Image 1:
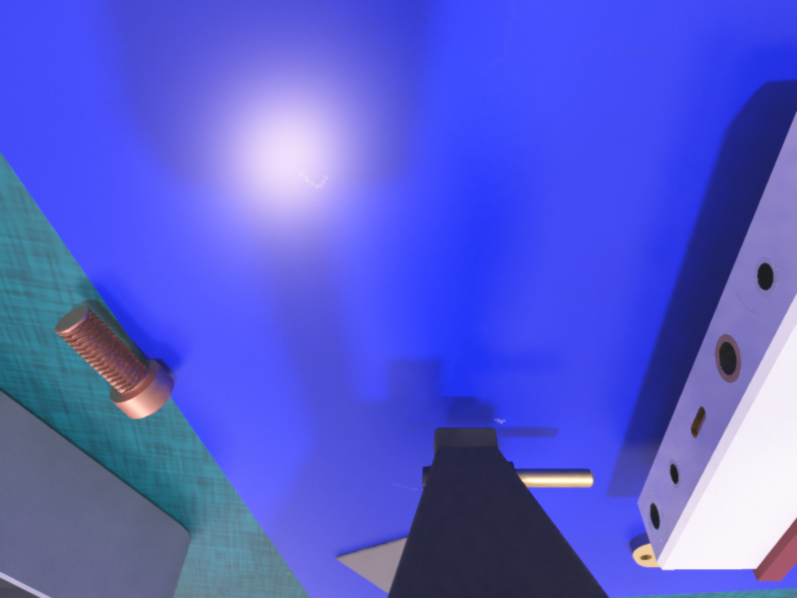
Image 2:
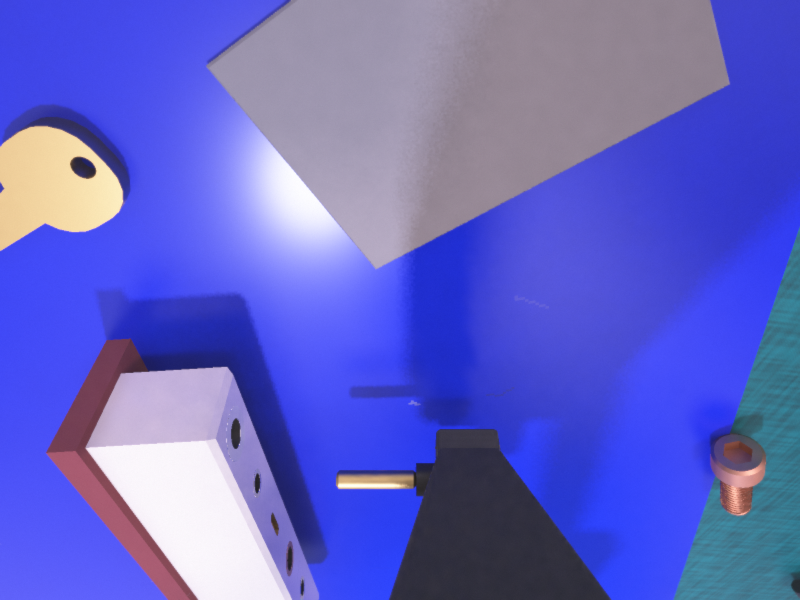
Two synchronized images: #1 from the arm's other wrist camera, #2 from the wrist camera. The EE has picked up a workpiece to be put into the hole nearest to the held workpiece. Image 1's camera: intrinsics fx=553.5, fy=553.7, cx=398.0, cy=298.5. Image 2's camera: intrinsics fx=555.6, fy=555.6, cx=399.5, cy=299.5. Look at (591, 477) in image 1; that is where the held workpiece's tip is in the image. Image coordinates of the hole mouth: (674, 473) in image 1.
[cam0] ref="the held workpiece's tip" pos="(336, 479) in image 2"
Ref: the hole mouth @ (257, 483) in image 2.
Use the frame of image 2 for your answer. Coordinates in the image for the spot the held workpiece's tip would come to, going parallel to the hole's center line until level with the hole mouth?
(256, 484)
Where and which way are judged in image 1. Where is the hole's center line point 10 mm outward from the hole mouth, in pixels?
(629, 474)
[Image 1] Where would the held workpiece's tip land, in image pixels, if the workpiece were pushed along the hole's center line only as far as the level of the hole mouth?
(674, 476)
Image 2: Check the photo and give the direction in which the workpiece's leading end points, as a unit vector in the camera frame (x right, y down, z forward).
[-1.00, 0.00, 0.00]
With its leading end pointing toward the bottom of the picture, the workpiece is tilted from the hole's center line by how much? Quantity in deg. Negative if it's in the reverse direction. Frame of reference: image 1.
0.9
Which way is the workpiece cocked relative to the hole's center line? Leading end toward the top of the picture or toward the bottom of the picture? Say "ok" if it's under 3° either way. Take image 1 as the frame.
ok
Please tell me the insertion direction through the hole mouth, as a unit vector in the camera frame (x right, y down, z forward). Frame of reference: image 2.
[-1.00, 0.07, 0.03]
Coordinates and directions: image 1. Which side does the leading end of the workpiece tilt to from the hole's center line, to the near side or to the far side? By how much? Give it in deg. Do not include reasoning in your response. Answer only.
Far side, 4.0°
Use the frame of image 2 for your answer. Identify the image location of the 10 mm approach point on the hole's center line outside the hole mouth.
(300, 480)
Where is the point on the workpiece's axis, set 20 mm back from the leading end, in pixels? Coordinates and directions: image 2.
(424, 479)
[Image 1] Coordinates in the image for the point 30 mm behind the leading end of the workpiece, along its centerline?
(459, 477)
